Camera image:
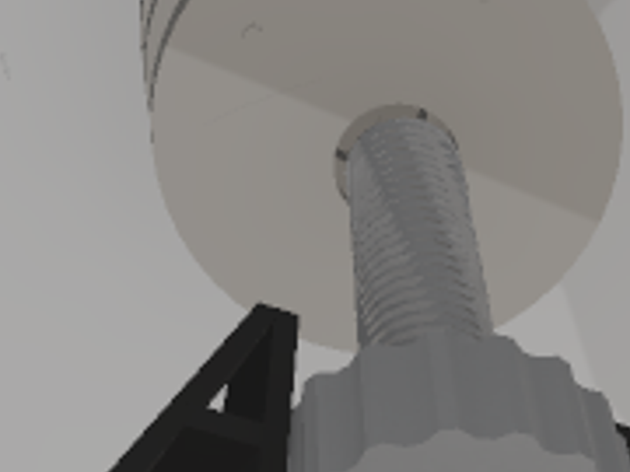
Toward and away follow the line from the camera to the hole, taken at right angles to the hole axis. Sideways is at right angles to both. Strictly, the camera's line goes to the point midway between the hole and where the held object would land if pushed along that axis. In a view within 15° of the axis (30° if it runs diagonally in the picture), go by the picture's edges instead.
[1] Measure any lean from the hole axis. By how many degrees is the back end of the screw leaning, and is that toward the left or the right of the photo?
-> 10°, toward the left.

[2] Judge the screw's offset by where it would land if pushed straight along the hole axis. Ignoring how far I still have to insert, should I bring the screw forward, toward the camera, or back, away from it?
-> I should bring it back.

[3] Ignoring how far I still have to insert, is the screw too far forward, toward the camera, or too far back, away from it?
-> It's too far forward.

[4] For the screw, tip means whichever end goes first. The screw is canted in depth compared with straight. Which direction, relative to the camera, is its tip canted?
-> Toward the camera
